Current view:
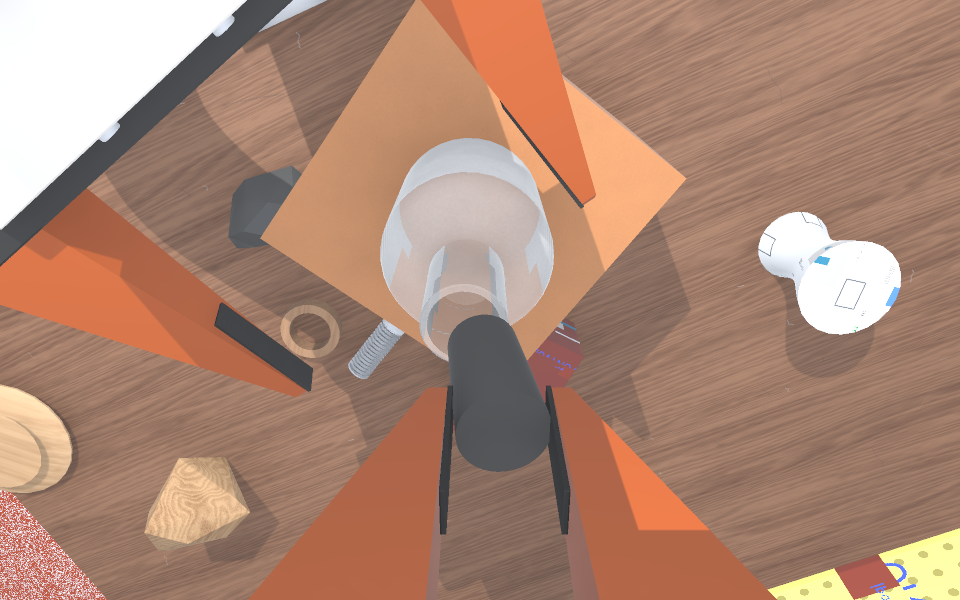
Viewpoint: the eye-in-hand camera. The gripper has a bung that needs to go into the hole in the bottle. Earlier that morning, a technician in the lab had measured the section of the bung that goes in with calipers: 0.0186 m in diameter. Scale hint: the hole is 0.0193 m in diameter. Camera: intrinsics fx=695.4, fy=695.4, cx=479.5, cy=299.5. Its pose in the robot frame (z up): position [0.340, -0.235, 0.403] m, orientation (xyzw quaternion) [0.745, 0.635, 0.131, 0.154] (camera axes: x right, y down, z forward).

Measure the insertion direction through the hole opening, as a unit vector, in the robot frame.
[0.00, 0.00, -1.00]
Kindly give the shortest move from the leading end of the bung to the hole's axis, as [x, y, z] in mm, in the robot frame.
[-0.9, -4.7, 0.0]
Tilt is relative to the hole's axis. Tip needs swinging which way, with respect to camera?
Away from the camera.
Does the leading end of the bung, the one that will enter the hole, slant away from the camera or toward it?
toward
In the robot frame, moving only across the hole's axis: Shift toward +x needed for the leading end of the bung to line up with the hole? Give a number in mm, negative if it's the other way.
-1
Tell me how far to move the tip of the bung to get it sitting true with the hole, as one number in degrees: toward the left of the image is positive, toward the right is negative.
-7°
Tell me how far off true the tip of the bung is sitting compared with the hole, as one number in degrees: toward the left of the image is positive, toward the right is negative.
7°
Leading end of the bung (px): (482, 345)
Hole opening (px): (463, 325)
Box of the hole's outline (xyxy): [426, 291, 500, 358]
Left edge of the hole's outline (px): (426, 325)
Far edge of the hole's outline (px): (463, 358)
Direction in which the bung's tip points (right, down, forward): [-0.12, -0.44, 0.89]
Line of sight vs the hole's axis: 25°
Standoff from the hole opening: 11 mm
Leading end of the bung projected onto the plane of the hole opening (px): (482, 326)
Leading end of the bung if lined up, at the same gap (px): (462, 345)
